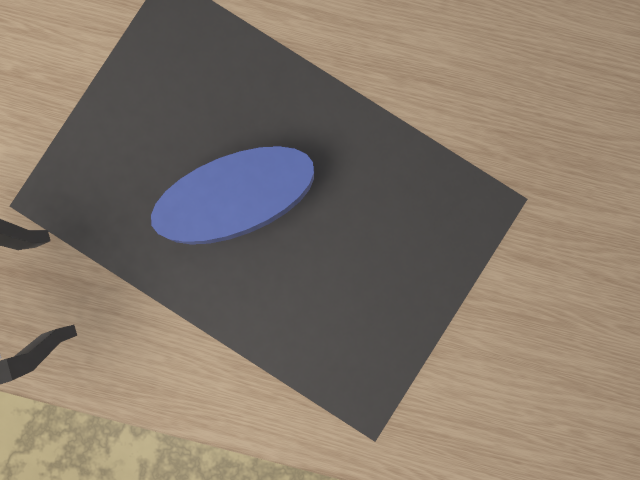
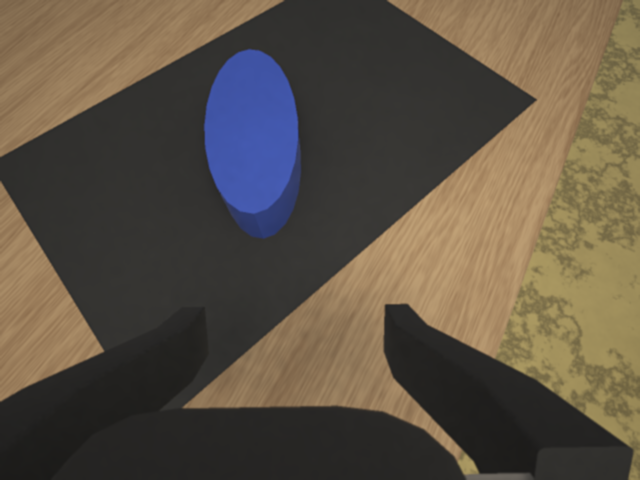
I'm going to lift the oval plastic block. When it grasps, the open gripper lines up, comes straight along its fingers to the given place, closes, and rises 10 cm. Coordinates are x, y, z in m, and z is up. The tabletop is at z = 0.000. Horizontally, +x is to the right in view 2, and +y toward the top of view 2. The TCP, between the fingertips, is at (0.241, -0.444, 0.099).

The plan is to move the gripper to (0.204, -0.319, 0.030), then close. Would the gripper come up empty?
No
